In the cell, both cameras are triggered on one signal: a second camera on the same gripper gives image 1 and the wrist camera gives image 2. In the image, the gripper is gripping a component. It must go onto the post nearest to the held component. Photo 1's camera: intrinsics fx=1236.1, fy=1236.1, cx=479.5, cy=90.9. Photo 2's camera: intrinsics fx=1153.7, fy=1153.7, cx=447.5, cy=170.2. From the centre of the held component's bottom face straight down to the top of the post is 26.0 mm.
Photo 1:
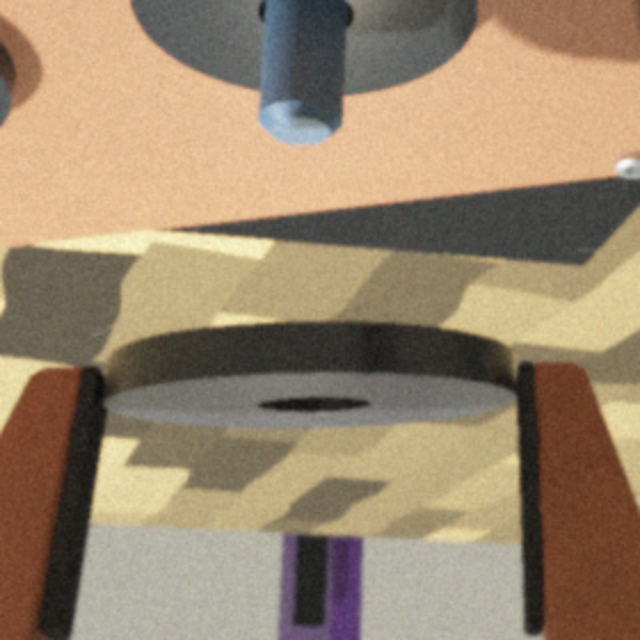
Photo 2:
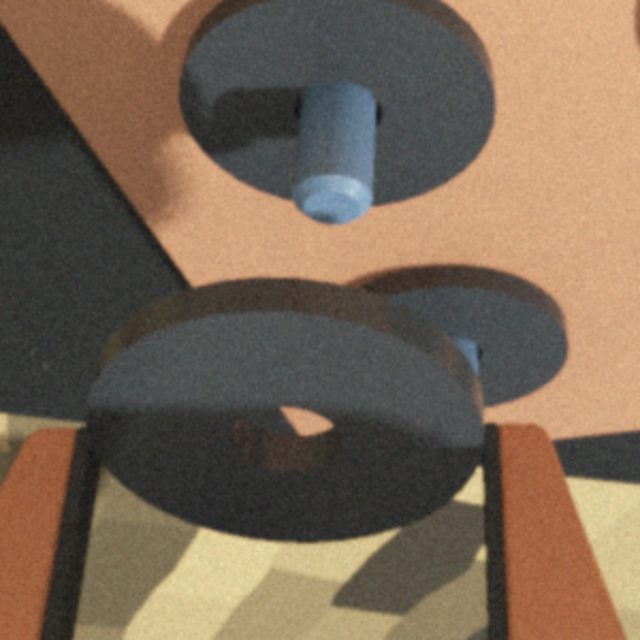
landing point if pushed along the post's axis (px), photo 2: (308, 209)
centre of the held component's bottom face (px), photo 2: (291, 404)
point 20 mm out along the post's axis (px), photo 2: (321, 354)
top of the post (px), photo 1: (299, 131)
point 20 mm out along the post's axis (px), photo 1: (290, 303)

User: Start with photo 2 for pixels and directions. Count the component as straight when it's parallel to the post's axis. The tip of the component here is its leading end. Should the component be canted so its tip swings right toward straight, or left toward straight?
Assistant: Left
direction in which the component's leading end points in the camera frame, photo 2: [0.00, -0.67, 0.74]
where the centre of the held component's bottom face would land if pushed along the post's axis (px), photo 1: (325, 131)
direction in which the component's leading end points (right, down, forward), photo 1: [-0.03, -0.93, 0.37]
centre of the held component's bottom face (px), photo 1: (315, 359)
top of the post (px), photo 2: (331, 208)

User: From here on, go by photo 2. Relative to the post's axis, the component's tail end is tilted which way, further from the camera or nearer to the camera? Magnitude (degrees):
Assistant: nearer, 8 degrees

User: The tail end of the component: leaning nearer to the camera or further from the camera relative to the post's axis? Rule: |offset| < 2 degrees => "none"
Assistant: nearer

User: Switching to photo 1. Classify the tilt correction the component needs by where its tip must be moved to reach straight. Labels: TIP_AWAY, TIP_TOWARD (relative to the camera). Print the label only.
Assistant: TIP_AWAY

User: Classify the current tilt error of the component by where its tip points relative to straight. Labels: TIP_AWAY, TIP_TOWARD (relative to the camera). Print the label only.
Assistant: TIP_TOWARD
